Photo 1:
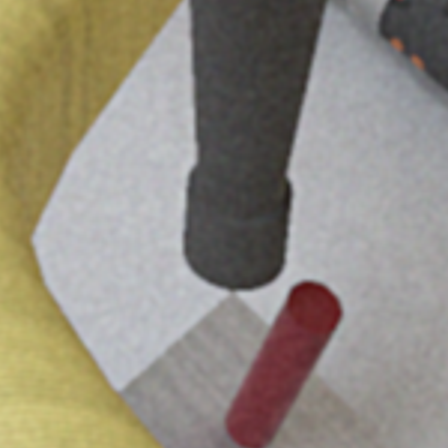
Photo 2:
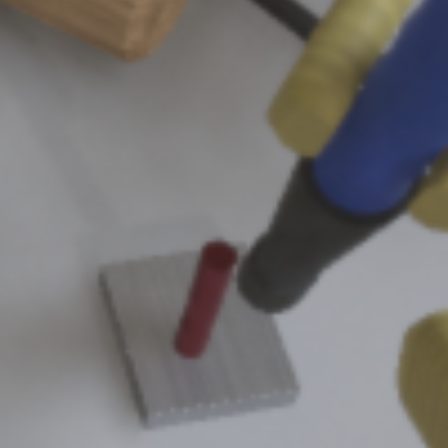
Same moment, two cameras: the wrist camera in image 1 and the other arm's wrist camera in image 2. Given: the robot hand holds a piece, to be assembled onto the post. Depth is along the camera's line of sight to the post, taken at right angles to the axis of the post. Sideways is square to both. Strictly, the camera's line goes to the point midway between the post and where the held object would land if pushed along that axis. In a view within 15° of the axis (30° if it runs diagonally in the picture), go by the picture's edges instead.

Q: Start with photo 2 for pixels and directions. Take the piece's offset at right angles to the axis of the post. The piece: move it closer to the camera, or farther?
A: Farther

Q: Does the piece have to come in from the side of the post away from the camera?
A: No

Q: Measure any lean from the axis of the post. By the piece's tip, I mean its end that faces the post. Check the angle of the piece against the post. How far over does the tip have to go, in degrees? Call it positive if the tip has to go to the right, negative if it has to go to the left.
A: +6°

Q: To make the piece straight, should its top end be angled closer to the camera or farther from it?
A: It should be angled farther from the camera.

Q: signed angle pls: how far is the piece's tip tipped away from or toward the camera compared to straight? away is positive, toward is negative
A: +15°

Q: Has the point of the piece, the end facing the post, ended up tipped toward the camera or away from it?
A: Away from it

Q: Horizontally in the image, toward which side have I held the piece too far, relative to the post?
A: The right.
